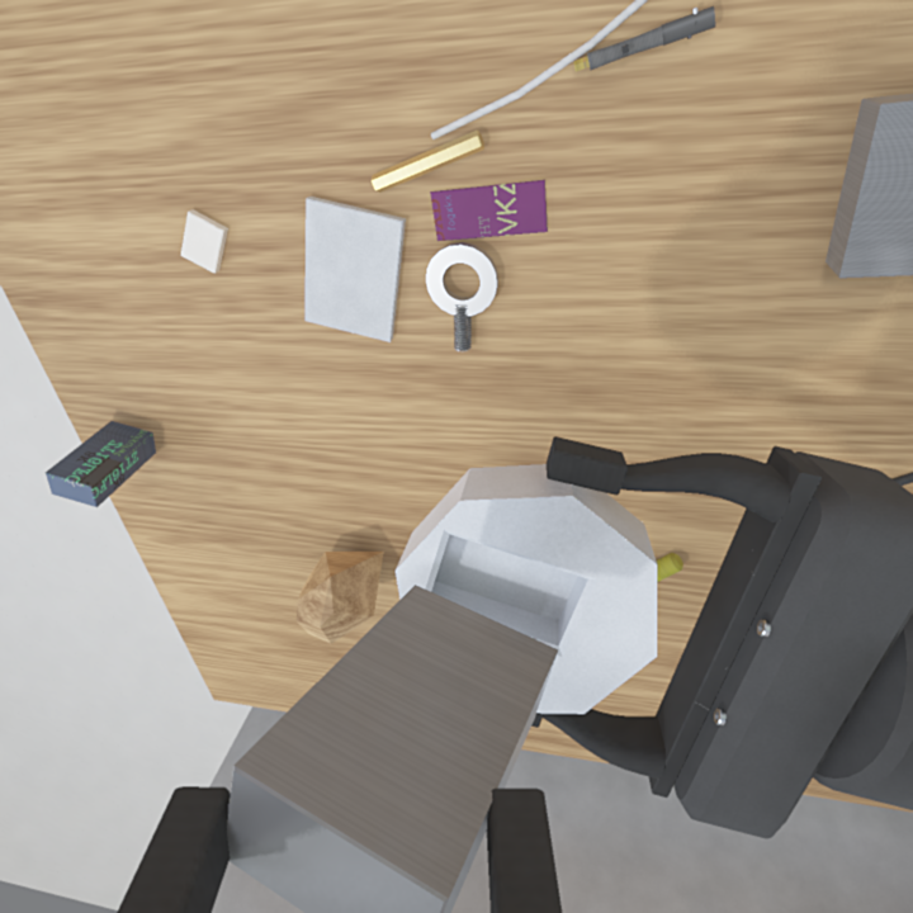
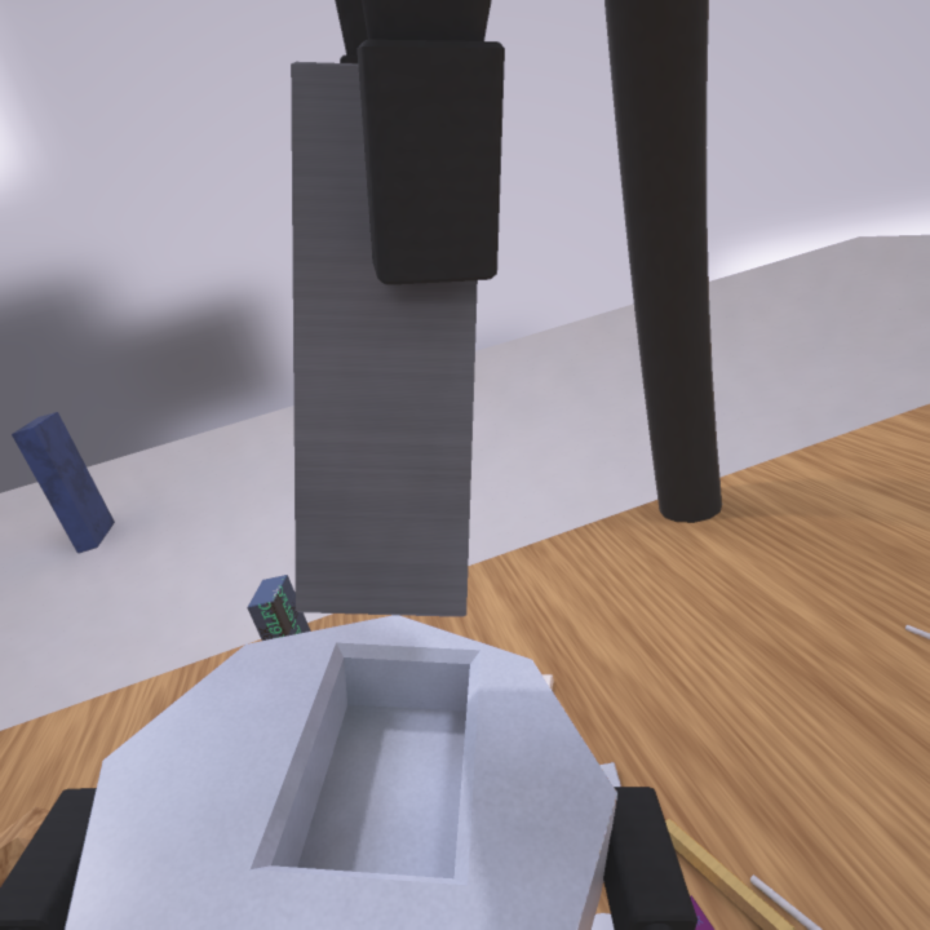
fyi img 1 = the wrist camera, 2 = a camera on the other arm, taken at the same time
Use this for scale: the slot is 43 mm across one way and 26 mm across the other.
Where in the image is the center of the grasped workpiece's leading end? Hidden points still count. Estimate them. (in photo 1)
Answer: (474, 650)
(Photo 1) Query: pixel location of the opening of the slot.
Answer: (505, 595)
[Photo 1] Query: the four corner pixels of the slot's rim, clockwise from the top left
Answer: (448, 537), (588, 582), (558, 650), (426, 606)
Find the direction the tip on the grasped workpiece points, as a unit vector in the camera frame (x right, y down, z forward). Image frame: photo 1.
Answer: [0.39, -0.26, 0.88]
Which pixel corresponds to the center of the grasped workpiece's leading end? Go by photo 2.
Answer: (396, 569)
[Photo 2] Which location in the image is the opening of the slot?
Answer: (388, 738)
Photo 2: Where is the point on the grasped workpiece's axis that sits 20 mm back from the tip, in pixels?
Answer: (398, 445)
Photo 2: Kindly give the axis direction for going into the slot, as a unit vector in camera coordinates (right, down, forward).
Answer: [-0.02, 0.92, 0.40]
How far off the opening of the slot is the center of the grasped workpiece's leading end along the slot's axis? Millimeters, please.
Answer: 30.0 mm
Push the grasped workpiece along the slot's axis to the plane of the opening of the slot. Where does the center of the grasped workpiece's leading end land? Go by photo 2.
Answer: (401, 710)
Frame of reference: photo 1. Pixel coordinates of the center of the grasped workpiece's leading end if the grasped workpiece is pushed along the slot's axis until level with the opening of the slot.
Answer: (486, 585)
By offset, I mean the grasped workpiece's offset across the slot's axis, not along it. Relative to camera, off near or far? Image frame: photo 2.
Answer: Far
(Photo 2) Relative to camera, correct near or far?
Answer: Near
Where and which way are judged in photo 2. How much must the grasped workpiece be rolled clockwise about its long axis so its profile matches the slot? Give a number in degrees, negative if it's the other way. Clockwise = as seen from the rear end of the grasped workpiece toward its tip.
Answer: 3.4
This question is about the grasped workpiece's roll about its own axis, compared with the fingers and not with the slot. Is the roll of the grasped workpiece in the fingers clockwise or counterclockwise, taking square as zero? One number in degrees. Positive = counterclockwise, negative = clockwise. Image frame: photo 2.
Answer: -13.0
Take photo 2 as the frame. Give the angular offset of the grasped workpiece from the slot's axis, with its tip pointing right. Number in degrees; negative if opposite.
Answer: -3.0
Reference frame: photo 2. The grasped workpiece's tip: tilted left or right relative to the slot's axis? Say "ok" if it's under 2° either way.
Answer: left
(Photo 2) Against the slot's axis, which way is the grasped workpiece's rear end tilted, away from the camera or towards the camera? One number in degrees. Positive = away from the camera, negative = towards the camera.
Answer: 15.2
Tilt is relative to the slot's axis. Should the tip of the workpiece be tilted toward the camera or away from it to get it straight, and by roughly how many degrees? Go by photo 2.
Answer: Away from the camera, 15.2°
